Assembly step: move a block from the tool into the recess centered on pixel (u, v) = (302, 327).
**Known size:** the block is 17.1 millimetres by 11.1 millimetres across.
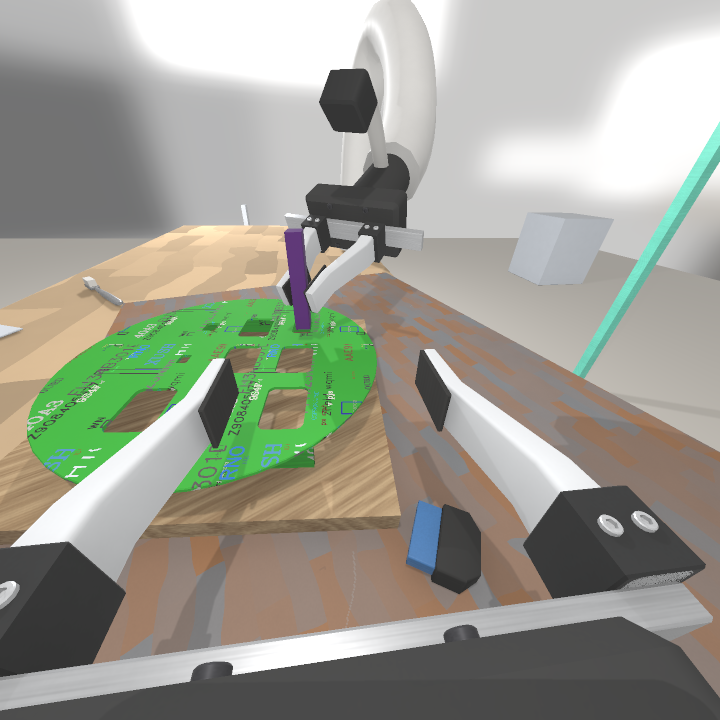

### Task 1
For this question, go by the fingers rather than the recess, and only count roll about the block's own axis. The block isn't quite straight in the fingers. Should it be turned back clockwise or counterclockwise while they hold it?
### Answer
It should be turned back clockwise, 30.1 degrees.

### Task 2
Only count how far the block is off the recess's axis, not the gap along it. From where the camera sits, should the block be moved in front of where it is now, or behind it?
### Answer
behind

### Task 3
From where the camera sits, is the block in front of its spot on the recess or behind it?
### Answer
in front

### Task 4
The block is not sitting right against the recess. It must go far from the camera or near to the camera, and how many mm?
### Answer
Far from the camera, by 17 mm.
